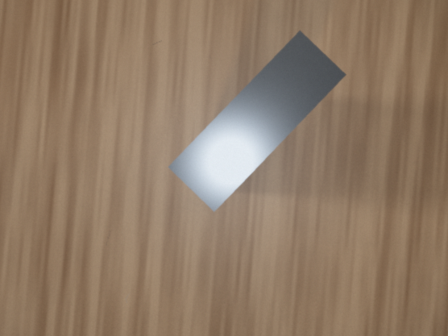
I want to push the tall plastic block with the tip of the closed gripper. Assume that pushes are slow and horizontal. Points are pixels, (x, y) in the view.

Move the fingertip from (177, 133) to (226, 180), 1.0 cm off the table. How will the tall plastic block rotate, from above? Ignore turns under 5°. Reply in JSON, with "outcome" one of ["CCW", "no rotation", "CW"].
{"outcome": "CCW"}
